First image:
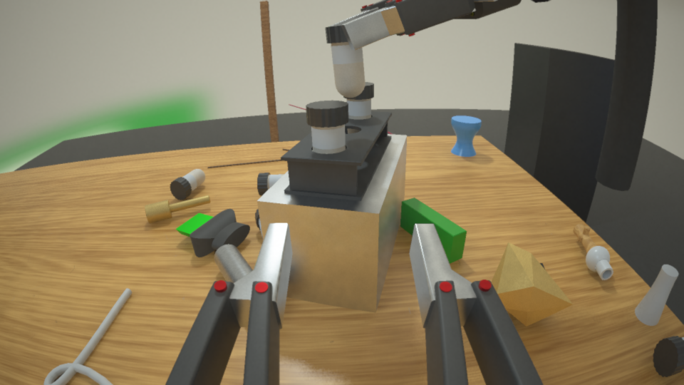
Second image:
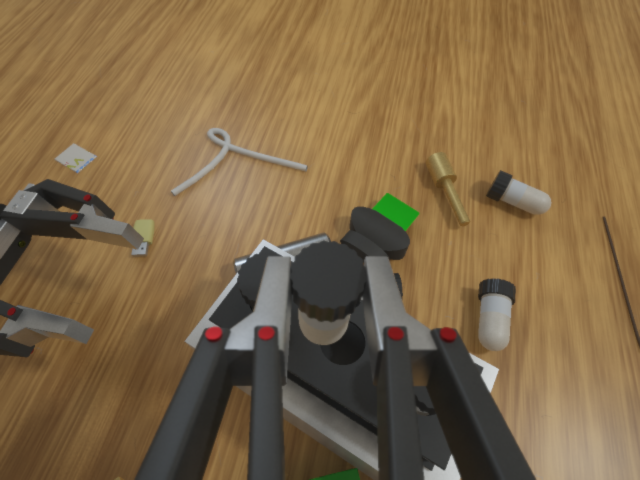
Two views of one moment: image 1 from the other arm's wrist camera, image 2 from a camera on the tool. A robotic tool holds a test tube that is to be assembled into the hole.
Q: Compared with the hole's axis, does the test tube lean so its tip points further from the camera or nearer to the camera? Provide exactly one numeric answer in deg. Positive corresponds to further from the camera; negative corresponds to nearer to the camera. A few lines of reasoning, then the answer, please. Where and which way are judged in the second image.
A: Tip at [322, 328]
50 mm back along its center line: [328, 277]
If it were straight, that would be at [325, 285]
The difference has a component of 8.5 px further from the camera
At about 2.58 px/mm, that's 8.5 / 2.58 = 3.3 mm
Its top leans asin(3.3 / 50) = 4° that way, so its tip points nearer to the camera
So: -4

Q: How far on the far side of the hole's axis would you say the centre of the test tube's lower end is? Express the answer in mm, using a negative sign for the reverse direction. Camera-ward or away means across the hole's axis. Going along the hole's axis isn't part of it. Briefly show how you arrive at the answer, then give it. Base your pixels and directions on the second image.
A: The second image: tip at [322, 328], hole at [342, 341]
The first image: tip at [351, 97], hole at [346, 129]
Let g be the gap along the axis, d the offset away from the second image's camera, and s the offset to the right in the second image
s ≈ -10.6 mm
In the second image it looks 3.6 mm out along the axis: 0.28 g + 0.96 d + 0.08 s = 3.6
In the first image it looks 24.0 mm out along the axis: 0.96 g - 0.03 d + 0.27 s = 24.0
Solving: g = 27.9 mm, d = -3.5 mm
So: -3.5
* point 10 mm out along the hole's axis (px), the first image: [346, 117]
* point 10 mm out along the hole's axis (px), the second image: [343, 336]
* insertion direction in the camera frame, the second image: [-0.01, 0.52, 0.86]
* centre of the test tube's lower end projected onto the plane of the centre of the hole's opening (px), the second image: [321, 344]
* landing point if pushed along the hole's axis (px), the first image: [352, 133]
